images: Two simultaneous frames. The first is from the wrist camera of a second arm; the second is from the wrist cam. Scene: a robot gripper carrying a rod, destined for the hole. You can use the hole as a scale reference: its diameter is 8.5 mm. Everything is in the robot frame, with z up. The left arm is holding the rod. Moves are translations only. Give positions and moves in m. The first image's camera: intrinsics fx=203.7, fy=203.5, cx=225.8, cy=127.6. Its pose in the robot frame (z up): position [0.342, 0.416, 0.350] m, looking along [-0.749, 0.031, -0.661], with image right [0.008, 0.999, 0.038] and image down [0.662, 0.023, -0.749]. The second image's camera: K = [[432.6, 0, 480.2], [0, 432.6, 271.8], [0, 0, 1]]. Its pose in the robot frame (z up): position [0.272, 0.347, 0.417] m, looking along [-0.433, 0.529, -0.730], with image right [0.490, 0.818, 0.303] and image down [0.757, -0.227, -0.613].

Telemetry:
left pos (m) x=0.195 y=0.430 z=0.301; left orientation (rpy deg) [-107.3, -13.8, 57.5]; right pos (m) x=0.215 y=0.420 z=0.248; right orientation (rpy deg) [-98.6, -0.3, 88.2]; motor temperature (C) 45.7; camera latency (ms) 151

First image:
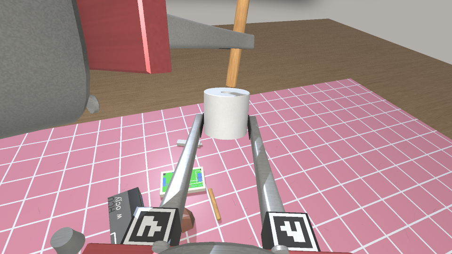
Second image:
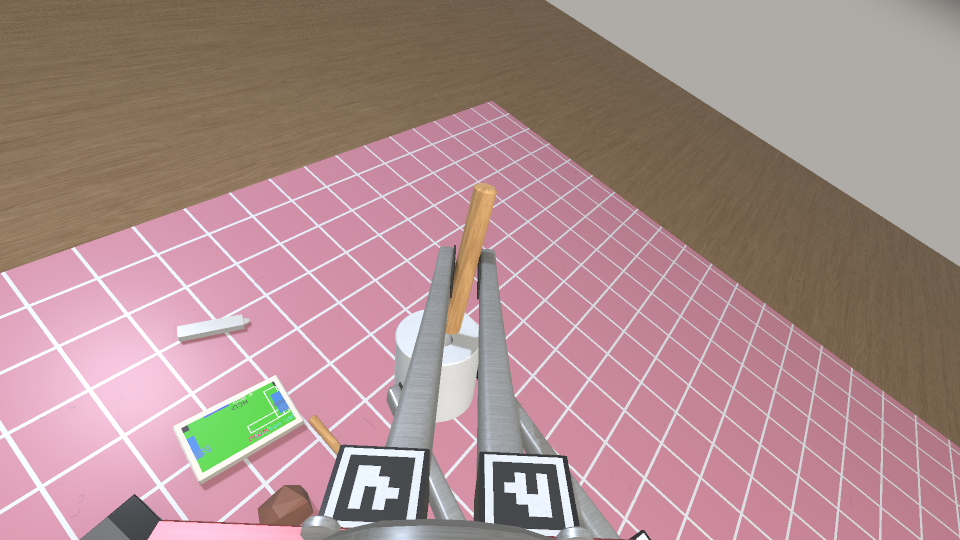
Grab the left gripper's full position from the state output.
x=0.195 y=0.430 z=0.301
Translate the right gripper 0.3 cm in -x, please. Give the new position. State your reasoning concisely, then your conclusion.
Now at x=0.215 y=0.420 z=0.248
Move by x=-0.003 y=0.000 z=0.000
x: 0.215 - 0.003 = 0.212
y: 0.420 + 0.000 = 0.420
z: 0.248 + 0.000 = 0.248
Answer: x=0.212 y=0.420 z=0.248
